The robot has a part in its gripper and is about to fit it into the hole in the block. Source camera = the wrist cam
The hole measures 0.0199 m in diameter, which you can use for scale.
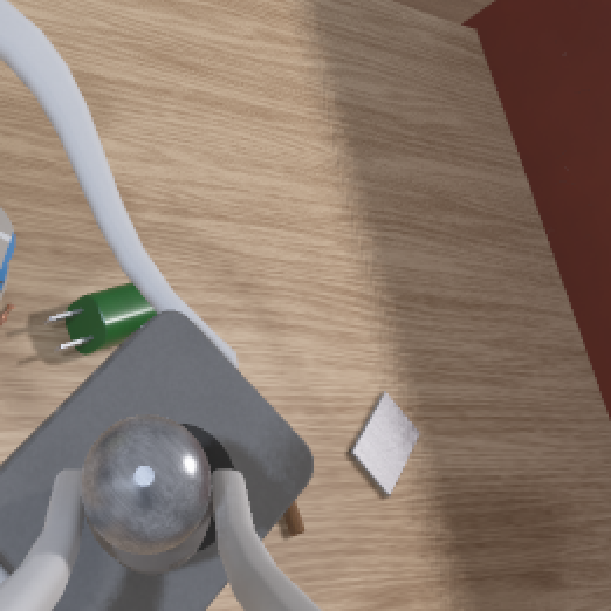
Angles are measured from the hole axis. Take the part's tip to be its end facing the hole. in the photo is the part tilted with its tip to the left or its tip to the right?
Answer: right
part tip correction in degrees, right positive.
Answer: -15
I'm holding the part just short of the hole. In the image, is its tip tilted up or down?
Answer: Down
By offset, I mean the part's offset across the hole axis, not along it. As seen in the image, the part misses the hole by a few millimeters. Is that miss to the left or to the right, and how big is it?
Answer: To the left, 4.9 mm
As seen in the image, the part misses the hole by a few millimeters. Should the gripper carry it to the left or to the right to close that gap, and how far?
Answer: To the right, 4.9 mm
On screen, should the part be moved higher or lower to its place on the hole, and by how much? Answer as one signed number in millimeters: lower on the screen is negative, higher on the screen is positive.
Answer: +3.8 mm
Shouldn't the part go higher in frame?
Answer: Yes
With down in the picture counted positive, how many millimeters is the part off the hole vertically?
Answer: 3.8 mm
